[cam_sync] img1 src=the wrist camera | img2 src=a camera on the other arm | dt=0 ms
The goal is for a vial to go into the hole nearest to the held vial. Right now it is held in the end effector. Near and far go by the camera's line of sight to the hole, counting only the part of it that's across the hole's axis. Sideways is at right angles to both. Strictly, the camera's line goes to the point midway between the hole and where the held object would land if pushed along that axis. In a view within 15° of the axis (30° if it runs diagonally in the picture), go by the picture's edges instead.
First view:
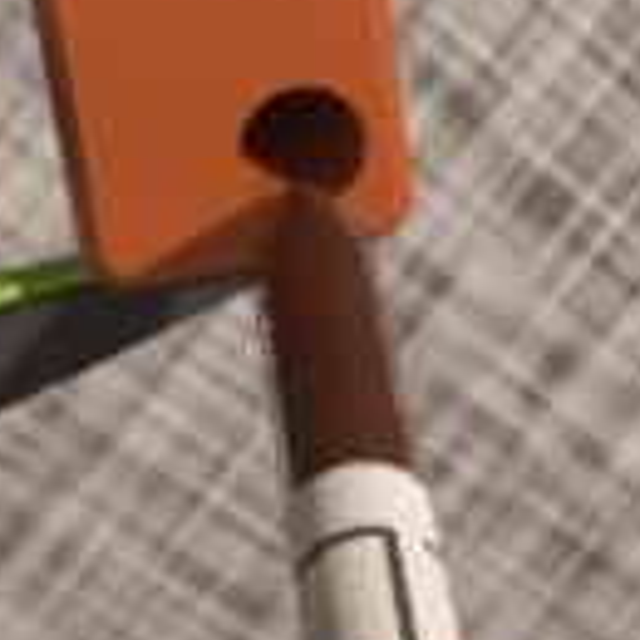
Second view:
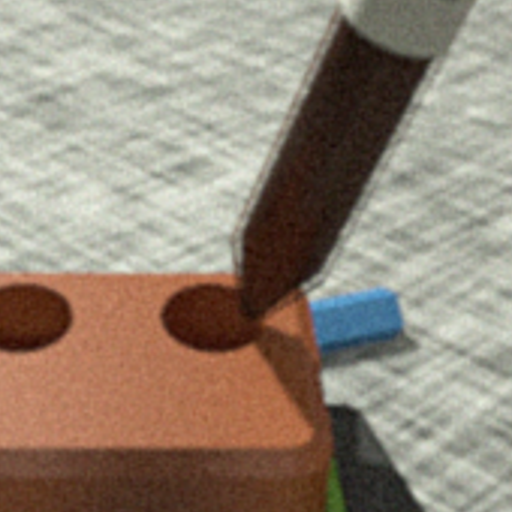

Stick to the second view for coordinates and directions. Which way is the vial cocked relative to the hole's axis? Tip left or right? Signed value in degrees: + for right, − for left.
-16
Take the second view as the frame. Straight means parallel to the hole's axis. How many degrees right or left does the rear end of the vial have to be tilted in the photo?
16° left.
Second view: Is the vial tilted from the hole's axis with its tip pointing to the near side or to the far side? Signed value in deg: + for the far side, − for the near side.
+3
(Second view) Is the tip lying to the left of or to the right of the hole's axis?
Right
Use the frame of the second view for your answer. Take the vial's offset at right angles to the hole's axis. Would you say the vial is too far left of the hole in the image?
No
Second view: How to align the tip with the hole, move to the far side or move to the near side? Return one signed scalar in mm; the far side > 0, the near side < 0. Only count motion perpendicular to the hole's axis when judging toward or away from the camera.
+0.5
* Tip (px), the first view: [300, 193]
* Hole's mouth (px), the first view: [303, 147]
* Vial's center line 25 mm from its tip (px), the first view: [334, 383]
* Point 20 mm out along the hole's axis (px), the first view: [342, 232]
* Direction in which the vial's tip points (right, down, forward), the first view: [-0.14, -0.64, 0.75]
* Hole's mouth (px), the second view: [213, 317]
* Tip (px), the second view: [249, 316]
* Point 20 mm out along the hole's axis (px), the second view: [221, 167]
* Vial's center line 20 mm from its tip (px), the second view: [316, 180]
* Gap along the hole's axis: 1.0 mm
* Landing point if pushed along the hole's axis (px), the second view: [248, 322]
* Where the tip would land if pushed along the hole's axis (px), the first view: [299, 189]
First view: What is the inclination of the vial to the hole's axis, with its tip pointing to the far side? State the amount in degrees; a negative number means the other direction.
-14
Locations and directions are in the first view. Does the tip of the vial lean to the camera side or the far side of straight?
It leans to the camera side, by 14°.
